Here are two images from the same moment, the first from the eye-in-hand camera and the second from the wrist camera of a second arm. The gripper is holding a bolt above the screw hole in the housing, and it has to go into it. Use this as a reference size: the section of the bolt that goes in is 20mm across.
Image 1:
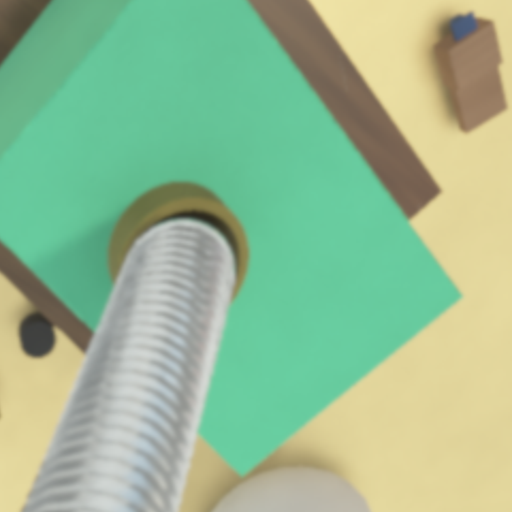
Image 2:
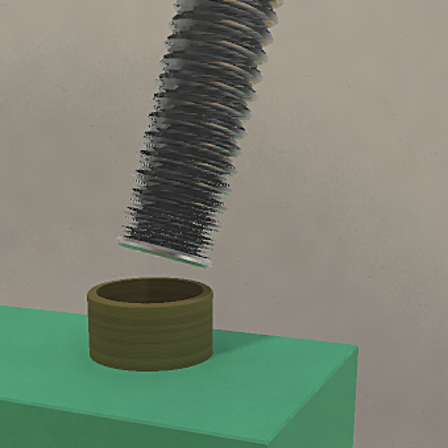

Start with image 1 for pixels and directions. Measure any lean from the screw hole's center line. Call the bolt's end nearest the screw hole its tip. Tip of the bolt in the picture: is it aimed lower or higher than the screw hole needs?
higher
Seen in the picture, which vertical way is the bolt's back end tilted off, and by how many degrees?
Down, 7°
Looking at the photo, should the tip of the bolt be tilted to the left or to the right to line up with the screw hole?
To the left.
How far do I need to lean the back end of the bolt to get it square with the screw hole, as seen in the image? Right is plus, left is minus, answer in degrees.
18°
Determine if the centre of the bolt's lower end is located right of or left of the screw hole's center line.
Left
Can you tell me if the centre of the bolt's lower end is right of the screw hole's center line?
No
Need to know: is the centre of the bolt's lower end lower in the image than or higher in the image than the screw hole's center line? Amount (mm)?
1.5 mm higher
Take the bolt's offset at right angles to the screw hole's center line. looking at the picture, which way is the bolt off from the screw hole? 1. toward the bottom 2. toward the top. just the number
2
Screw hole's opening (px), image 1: (182, 270)
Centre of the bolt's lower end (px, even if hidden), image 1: (179, 273)
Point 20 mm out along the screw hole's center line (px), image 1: (206, 307)
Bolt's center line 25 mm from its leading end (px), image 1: (158, 338)
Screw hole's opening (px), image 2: (150, 290)
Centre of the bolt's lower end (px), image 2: (162, 257)
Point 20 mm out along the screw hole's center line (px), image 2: (147, 186)
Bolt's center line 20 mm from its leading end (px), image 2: (189, 154)
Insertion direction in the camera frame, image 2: [0.02, 0.95, 0.32]
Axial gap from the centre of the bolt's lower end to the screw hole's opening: 6.6 mm
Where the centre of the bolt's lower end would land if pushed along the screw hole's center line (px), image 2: (163, 291)
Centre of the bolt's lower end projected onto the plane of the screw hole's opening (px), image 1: (172, 261)
